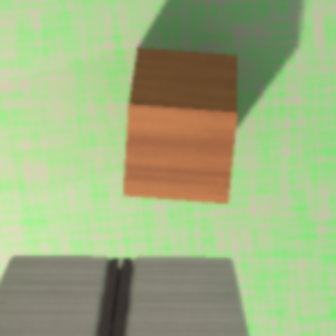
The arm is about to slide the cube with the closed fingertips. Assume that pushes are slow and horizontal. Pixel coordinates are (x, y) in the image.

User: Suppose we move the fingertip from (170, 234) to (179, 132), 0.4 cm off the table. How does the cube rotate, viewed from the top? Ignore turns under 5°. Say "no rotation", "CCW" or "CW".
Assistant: no rotation
